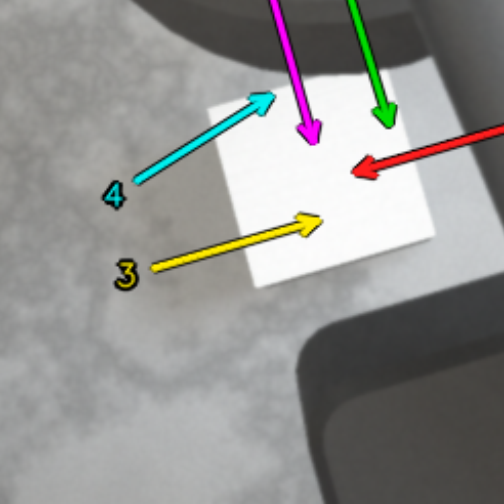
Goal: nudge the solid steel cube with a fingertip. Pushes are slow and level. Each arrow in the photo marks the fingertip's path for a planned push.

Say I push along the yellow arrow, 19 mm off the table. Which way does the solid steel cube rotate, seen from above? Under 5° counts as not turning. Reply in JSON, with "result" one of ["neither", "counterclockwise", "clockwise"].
{"result": "counterclockwise"}
